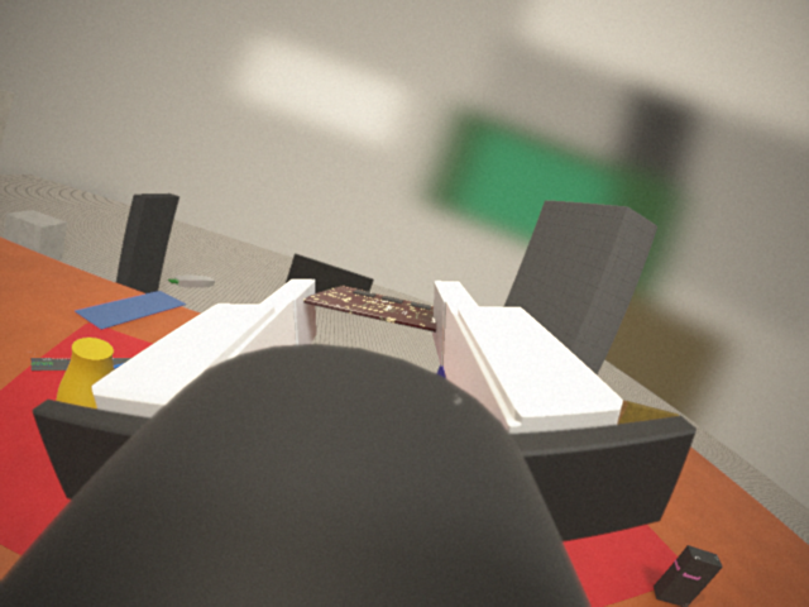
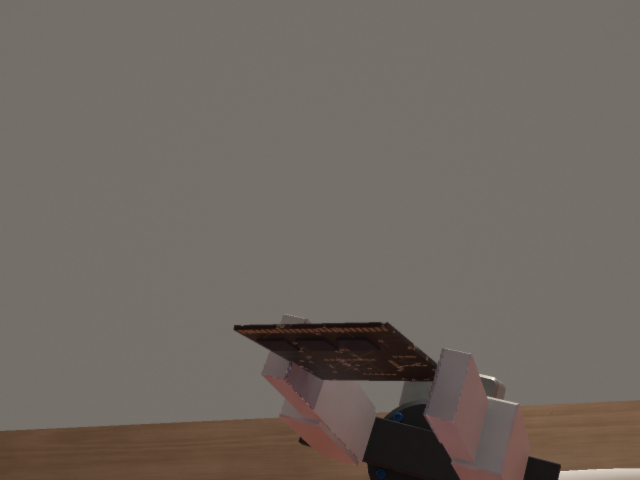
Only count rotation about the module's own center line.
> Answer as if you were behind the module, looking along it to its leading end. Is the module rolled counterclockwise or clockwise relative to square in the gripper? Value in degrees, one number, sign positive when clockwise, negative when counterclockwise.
11
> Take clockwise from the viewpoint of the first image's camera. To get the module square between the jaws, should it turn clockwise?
no
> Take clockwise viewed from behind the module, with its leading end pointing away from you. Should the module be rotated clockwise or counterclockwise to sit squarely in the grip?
counterclockwise
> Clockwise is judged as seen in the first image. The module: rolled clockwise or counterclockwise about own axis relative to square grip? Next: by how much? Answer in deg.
clockwise, 11 degrees
